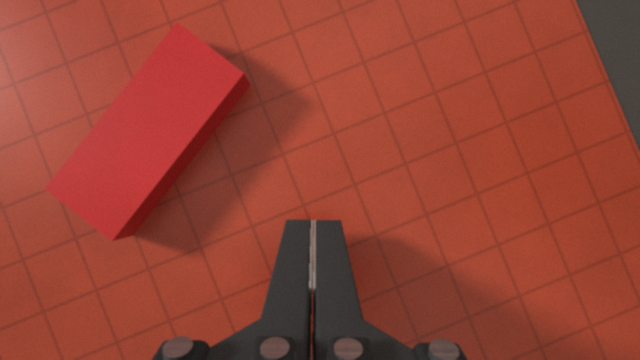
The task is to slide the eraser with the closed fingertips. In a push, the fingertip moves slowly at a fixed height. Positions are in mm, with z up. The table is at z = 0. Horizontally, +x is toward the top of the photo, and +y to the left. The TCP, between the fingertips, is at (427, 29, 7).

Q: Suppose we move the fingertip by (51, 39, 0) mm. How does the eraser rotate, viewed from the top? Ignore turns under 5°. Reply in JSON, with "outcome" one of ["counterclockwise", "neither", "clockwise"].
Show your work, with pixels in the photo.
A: The push goes from (313, 254) to (174, 75).
In the photo, it goes mostly up.
The center of mass is at (153, 133).
The push's line passes right of the center of mass.
Pushing up, right of the center of mass, turns it counterclockwise.
Answer: {"outcome": "counterclockwise"}

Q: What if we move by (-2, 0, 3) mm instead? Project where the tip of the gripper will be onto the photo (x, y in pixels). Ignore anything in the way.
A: (313, 263)
